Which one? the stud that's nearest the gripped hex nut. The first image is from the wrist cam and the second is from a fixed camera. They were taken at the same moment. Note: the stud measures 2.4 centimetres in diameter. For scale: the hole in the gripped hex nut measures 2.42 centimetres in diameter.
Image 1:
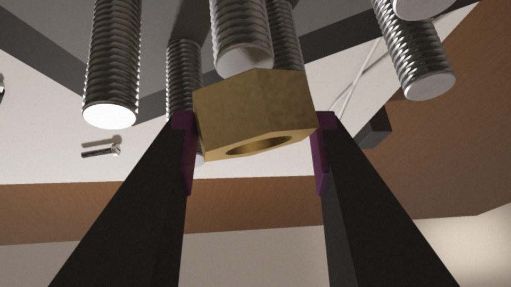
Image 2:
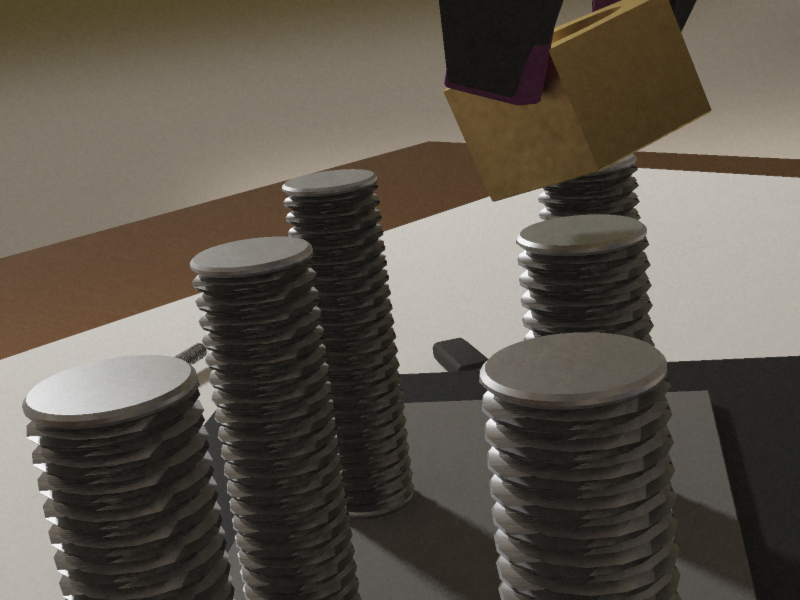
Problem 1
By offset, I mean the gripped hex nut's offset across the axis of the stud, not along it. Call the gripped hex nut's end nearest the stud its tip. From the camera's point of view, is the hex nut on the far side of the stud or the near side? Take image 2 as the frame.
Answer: The near side

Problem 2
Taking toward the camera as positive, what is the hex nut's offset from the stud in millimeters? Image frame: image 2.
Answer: 1 mm

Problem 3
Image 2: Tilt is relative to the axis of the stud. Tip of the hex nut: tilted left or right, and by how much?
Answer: Right by 19°

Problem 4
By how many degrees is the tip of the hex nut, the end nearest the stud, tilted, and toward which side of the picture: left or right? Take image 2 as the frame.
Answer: 19° to the right

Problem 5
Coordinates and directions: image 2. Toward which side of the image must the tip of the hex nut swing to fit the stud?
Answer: Left

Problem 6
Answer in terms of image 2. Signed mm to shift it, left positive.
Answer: 4 mm

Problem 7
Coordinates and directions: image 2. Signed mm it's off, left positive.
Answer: -4 mm
